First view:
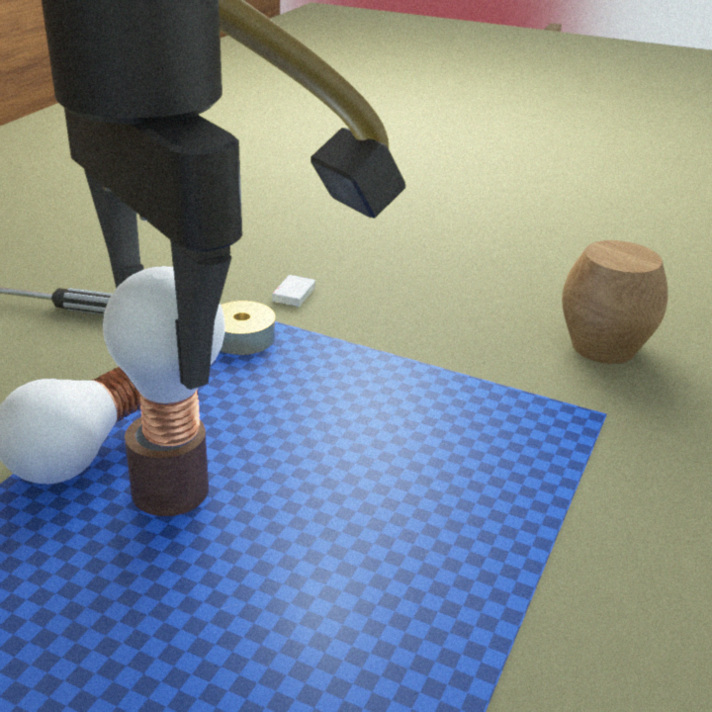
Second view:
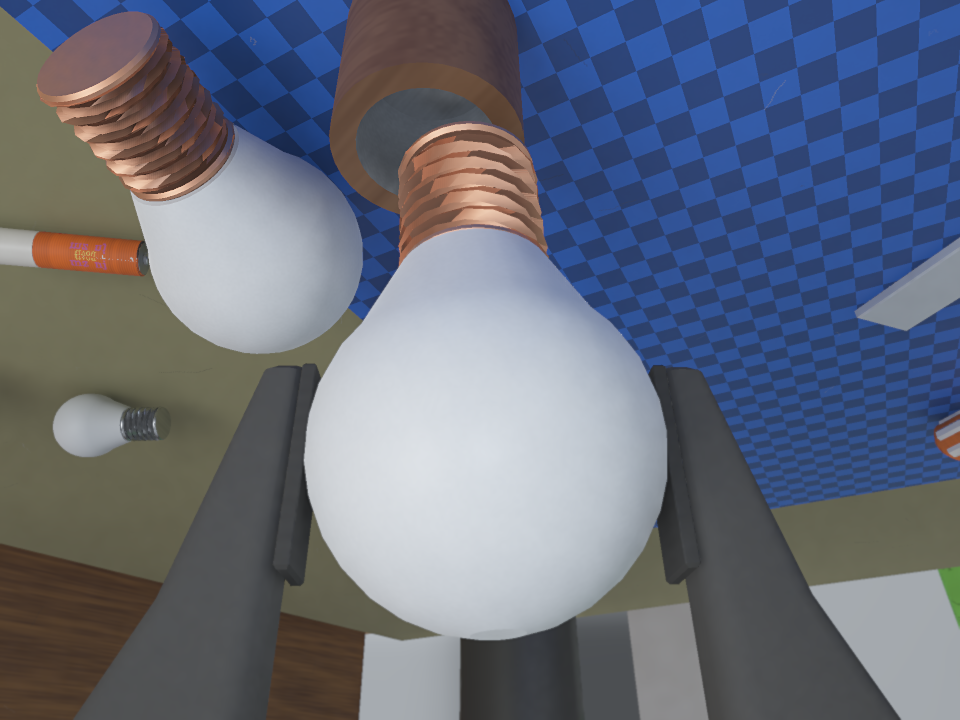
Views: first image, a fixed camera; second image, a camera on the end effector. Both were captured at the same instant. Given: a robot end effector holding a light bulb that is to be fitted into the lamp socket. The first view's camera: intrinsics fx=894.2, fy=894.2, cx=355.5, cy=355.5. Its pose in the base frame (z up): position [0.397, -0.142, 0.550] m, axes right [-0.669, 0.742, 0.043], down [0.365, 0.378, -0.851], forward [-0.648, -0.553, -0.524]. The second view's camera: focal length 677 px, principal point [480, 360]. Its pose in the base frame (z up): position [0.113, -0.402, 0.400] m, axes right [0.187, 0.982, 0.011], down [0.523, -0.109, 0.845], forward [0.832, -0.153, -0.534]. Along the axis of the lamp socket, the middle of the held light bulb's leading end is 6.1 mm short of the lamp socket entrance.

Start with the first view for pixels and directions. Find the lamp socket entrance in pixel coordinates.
[165, 433]
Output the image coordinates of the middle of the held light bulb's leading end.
[171, 430]
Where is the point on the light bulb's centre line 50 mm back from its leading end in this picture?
[165, 339]
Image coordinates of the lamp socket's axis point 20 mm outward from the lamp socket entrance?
[162, 397]
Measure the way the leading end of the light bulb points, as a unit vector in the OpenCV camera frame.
[-0.07, 0.83, 0.56]
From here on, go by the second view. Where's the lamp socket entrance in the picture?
[427, 150]
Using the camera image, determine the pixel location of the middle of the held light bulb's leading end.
[467, 173]
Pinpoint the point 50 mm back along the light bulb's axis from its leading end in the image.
[483, 408]
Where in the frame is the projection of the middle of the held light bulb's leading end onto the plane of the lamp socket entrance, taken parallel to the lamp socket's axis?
[467, 151]
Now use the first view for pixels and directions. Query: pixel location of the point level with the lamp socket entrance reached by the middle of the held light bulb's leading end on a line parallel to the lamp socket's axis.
[172, 441]
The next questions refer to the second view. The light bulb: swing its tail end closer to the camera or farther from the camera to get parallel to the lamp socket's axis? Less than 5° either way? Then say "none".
none
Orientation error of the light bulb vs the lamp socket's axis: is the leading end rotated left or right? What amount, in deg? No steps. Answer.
Left, 3°
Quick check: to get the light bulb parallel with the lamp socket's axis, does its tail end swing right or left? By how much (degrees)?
Left, 3°
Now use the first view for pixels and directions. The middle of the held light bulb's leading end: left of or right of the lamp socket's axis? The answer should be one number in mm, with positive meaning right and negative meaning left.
2.7
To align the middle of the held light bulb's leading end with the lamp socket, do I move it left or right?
Left
